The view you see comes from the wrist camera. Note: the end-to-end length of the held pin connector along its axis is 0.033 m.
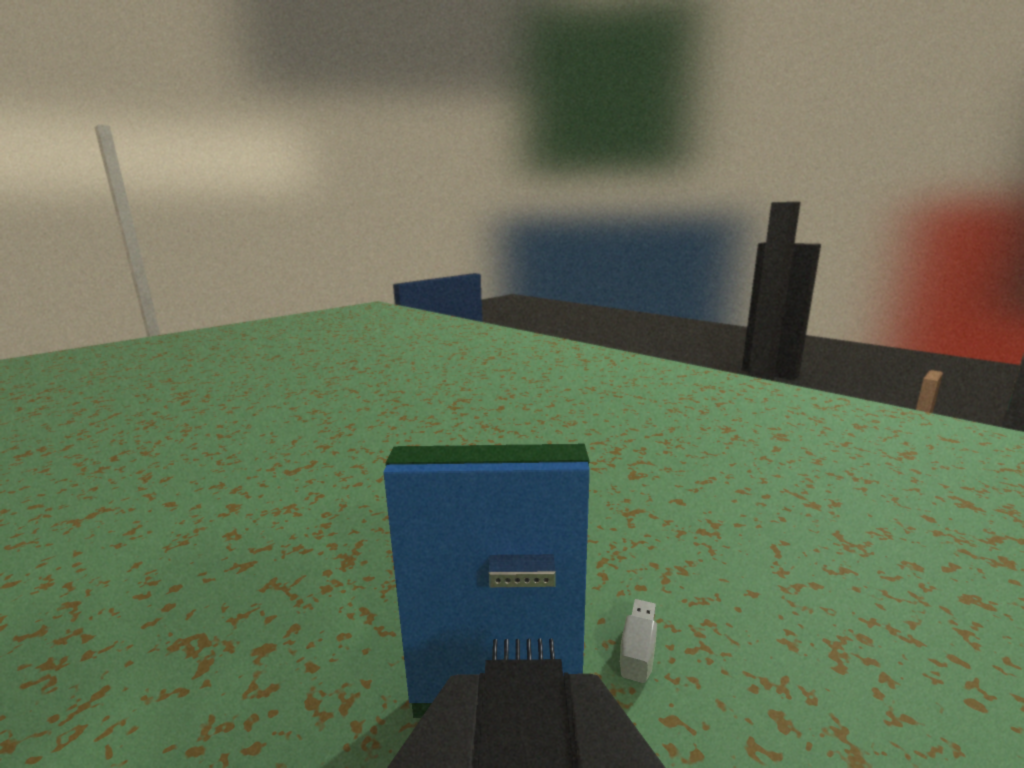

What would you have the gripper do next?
It's lined up and straight, so push it straight in.
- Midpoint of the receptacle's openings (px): (522, 580)
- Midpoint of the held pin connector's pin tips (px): (523, 640)
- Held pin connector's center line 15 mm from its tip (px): (524, 699)
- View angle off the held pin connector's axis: 45.1°
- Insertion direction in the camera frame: [0.01, -0.32, 0.95]
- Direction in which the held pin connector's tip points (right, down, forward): [0.01, -0.32, 0.95]
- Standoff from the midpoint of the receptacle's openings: 20.1 mm
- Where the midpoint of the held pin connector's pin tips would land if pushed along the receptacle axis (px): (522, 580)
